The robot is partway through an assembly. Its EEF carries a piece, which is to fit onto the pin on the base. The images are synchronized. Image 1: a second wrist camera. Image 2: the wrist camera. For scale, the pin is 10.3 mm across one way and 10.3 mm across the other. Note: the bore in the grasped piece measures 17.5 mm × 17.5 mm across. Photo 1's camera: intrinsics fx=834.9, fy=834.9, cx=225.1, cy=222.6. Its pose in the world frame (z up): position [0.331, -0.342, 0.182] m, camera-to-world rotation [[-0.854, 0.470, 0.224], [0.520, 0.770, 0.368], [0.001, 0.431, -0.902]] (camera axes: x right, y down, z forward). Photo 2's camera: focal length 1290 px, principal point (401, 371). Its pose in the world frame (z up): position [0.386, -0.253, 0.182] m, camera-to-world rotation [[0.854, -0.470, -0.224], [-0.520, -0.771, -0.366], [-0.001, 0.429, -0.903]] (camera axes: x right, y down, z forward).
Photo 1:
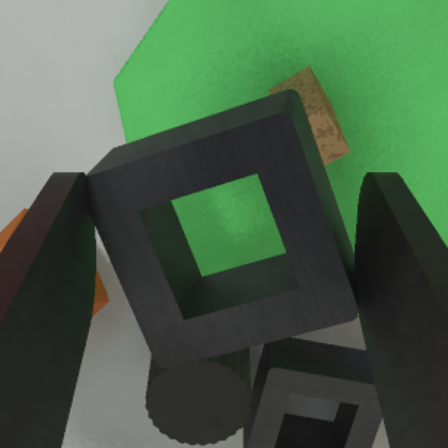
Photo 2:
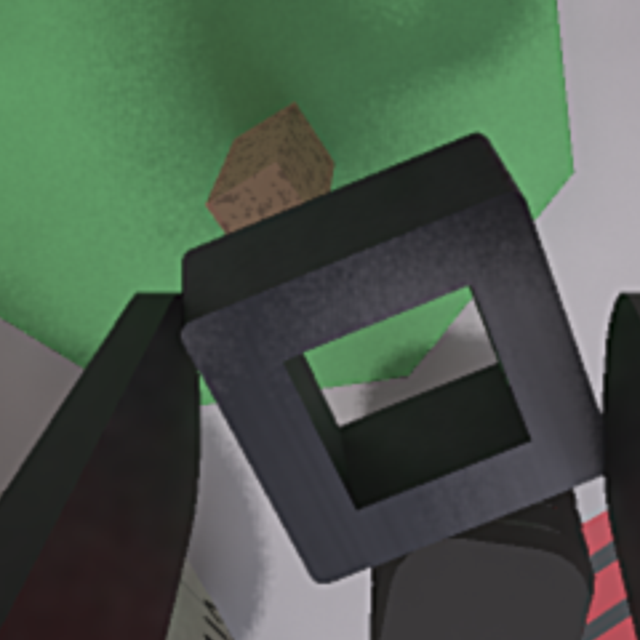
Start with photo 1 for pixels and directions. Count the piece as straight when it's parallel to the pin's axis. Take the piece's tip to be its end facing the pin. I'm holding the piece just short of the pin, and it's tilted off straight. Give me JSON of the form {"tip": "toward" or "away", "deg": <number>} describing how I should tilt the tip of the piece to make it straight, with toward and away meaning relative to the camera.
{"tip": "toward", "deg": 6}
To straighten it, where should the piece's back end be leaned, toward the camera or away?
It should be leaned away from the camera.
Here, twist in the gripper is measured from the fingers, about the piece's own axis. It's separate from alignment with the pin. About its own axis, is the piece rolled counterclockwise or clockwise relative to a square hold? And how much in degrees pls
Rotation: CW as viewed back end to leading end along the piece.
Counterclockwise, 21°
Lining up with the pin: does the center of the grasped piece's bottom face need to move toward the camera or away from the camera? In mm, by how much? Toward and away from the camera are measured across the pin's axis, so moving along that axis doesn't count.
Away, 2.8 mm
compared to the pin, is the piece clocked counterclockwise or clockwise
clockwise
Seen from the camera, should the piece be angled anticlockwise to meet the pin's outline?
Yes
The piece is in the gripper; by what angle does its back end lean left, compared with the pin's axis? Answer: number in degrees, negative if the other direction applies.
8
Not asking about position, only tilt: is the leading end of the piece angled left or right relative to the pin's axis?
Right
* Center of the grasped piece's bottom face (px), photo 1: (234, 212)
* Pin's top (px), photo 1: (313, 143)
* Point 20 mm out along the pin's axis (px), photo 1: (324, 184)
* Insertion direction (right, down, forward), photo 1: [0.00, -0.43, 0.90]
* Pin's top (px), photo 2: (264, 218)
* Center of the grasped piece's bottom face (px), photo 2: (388, 325)
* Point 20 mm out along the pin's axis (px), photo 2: (246, 279)
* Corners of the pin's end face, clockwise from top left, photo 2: (205, 205), (276, 161), (323, 232), (253, 273)
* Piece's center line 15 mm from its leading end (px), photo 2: (411, 402)
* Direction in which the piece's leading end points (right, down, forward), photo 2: [-0.15, -0.49, 0.86]
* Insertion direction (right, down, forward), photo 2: [0.00, -0.43, 0.90]
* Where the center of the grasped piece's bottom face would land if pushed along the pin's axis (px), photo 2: (390, 221)
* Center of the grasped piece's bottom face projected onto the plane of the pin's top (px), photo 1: (232, 141)
